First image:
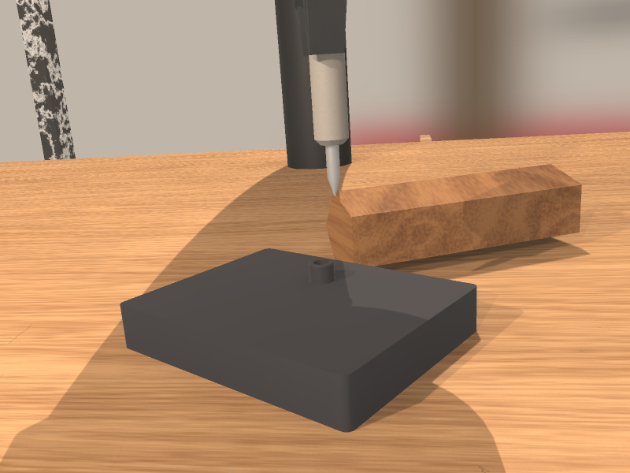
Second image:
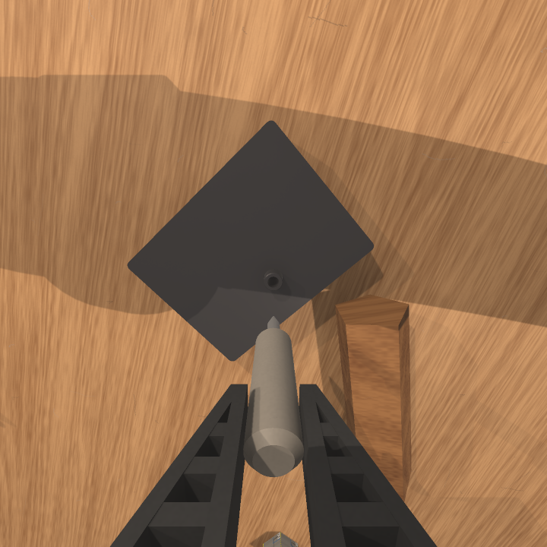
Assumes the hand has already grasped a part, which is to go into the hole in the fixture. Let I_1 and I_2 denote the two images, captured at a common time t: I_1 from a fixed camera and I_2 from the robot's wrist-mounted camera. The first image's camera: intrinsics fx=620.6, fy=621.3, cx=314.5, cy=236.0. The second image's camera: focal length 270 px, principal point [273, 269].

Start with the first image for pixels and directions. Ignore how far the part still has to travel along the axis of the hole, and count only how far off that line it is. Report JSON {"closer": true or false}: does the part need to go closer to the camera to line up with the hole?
{"closer": true}

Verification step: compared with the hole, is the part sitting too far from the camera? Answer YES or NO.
YES

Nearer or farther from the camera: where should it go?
nearer

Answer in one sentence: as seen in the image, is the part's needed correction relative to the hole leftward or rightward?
Its needed correction is leftward.

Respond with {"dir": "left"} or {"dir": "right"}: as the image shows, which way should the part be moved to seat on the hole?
{"dir": "left"}

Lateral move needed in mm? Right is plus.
-7 mm
